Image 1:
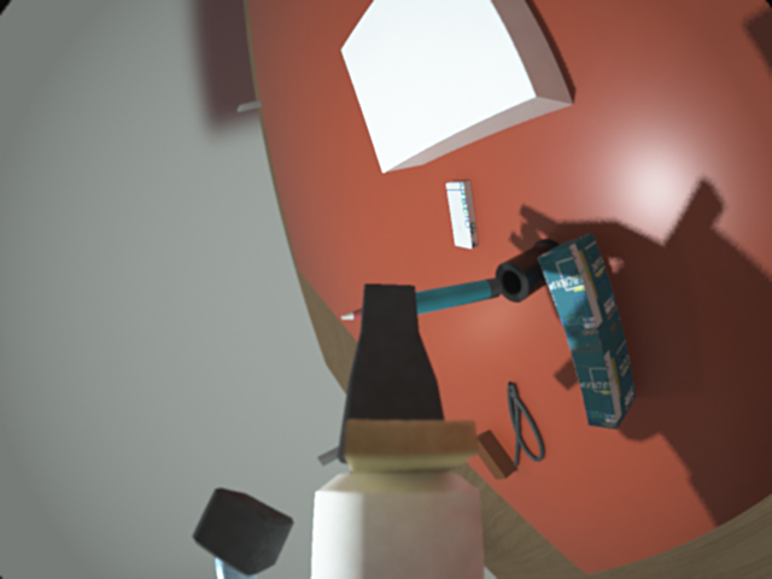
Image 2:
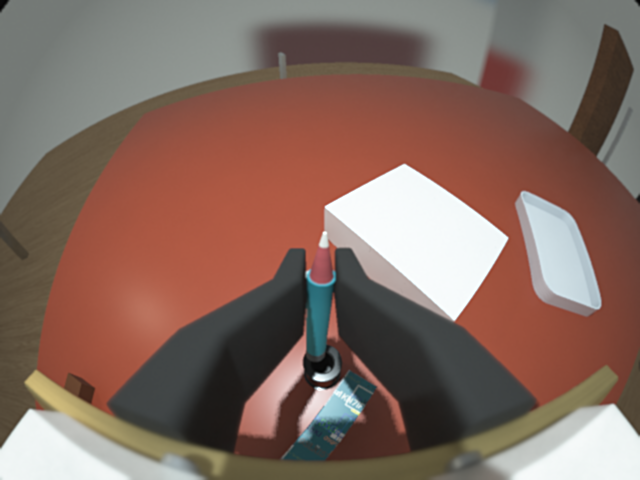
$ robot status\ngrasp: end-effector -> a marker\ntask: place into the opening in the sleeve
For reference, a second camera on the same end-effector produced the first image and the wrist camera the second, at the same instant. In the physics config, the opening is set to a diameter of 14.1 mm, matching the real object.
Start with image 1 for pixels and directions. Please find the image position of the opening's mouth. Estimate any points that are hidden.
(510, 282)

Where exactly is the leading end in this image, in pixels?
(496, 287)

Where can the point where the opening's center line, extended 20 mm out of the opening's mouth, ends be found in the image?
(487, 296)

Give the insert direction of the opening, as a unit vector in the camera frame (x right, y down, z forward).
[0.84, -0.38, 0.40]

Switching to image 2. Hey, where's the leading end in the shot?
(315, 354)

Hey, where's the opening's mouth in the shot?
(322, 362)

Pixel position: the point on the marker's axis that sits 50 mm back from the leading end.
(319, 302)

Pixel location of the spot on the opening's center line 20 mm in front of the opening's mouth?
(322, 355)

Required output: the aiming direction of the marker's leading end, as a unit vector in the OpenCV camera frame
[-0.06, 0.79, 0.61]

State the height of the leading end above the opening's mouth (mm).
6.1 mm

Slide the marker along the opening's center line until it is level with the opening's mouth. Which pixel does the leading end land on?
(315, 356)

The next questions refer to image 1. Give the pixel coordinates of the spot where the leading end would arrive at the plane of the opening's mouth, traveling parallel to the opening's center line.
(503, 283)

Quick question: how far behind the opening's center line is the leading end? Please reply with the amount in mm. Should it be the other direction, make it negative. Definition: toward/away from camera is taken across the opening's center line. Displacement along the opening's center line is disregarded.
5.5

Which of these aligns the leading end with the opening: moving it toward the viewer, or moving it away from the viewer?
Toward

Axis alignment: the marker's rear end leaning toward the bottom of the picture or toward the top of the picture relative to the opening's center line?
Up

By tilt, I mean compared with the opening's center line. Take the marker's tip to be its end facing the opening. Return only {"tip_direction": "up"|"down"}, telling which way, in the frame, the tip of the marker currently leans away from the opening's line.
{"tip_direction": "down"}

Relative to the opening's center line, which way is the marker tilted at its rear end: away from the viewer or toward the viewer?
Away

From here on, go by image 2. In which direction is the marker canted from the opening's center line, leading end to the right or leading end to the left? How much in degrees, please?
Left, 3 deg

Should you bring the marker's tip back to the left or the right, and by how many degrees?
The right, 3°
